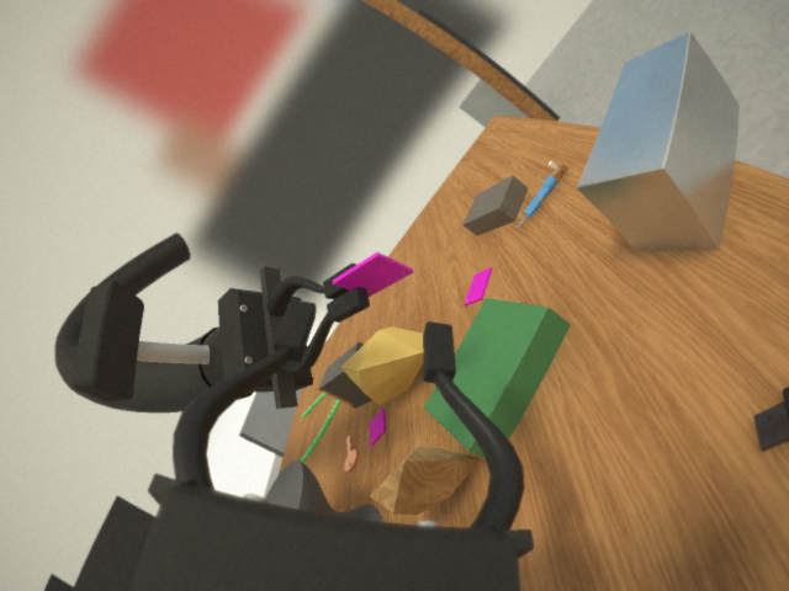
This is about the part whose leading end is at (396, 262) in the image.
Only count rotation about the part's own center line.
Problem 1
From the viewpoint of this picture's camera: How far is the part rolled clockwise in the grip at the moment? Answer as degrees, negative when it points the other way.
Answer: +10
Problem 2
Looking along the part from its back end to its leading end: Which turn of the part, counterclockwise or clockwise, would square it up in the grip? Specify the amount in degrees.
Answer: clockwise, 10°
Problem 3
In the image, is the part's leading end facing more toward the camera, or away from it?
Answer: toward
